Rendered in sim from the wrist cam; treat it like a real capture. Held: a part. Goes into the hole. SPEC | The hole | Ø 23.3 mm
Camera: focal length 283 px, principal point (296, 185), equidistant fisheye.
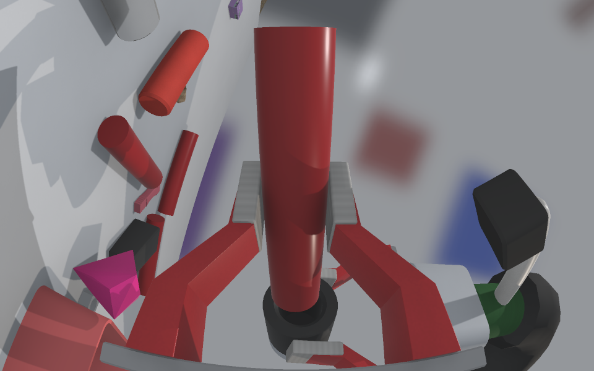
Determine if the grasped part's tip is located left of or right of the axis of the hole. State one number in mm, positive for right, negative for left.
-2.7
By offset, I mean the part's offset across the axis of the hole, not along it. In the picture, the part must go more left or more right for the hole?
More right
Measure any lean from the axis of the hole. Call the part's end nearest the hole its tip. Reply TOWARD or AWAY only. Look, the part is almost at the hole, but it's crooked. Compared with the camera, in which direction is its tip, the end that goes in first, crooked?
TOWARD
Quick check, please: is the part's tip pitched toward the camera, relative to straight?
Yes
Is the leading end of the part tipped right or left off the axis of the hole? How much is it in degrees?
right, 1°
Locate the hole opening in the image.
(300, 303)
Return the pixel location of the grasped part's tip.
(295, 292)
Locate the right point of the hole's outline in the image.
(322, 303)
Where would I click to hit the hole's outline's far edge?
(300, 284)
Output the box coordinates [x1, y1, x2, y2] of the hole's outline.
[277, 284, 322, 323]
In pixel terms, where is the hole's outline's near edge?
(299, 323)
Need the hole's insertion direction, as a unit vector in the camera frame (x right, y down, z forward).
[-0.01, 0.78, 0.63]
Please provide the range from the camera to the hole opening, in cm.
15.0 cm
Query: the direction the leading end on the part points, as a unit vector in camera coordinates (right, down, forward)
[0.00, 0.85, 0.52]
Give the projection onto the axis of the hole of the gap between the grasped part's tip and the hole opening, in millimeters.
12.1 mm
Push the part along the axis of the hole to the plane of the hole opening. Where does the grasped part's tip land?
(295, 303)
